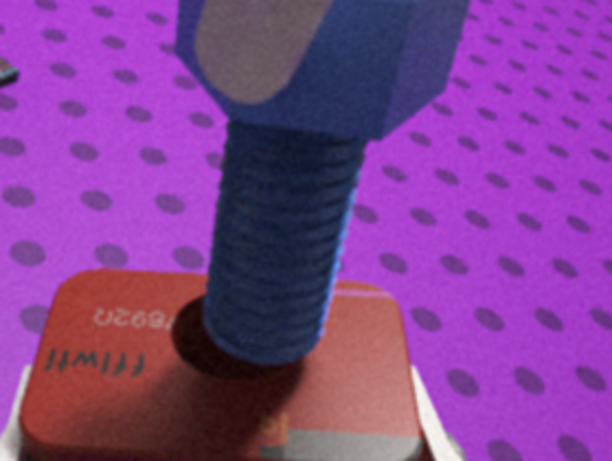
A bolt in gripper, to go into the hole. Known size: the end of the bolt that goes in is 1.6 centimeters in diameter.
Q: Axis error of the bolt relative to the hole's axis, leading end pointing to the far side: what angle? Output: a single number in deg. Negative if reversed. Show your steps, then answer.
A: Leading end at x=262, y=323
30 mm back along its center line: x=298, y=121
If it were straight, that would be at x=273, y=121
The difference has a component of 2.5 px to the far side
At about 4.63 px/mm, that's 2.5 / 4.63 = 0.5 mm
Its back end leans asin(0.5 / 30) = 1° that way, so its leading end points to the near side
=> -1
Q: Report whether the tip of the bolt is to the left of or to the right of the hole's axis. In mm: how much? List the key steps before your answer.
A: Leading end at x=262, y=323, hole at x=233, y=331
Gap along the axis ≈ 4.7 mm
Pushed straight in, it lands at x=260, y=349
Its miss has a component of 27.4 px right
Scale that way ≈ 7.5 px/mm
Offset = 27.4 / 7.5 = 3.7 mm
=> Right, 3.7 mm
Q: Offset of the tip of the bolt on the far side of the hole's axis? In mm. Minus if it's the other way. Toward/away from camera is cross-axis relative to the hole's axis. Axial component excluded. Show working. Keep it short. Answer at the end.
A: Leading end at x=262, y=323, hole at x=233, y=331
Gap along the axis ≈ 4.7 mm
Pushed straight in, it lands at x=260, y=349
Its miss has a component of 15.6 px to the near side
Scale that way ≈ 5.31 px/mm
Offset = 15.6 / 5.31 = 2.9 mm
=> -2.9
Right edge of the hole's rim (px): x=298, y=335
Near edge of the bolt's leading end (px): x=261, y=363
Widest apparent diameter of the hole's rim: 128 px
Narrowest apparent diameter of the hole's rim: 90 px
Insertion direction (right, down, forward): [0.02, 0.82, 0.58]
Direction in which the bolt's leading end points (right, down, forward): [-0.08, 0.82, 0.57]
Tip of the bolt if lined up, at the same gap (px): x=234, y=306
